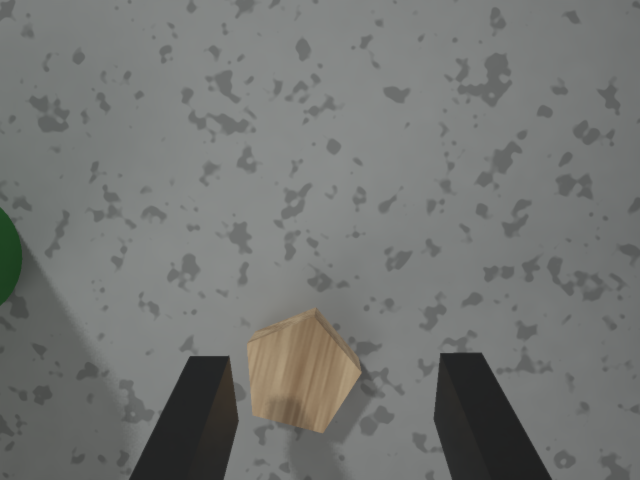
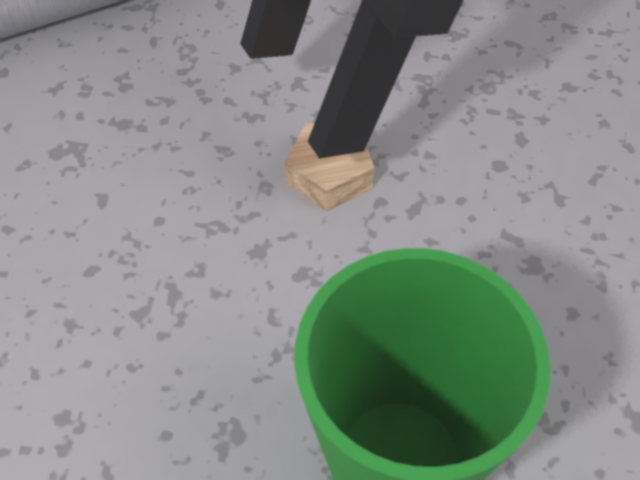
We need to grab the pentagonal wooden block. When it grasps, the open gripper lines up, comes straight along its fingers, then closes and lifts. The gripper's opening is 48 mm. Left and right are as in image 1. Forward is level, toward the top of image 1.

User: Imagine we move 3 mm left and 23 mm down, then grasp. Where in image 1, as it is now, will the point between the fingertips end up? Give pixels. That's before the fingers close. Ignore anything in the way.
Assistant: (322, 352)

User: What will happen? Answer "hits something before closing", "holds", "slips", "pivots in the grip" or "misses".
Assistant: slips

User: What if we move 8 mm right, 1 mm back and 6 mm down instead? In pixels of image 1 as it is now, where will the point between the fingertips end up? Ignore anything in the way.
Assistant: (366, 379)
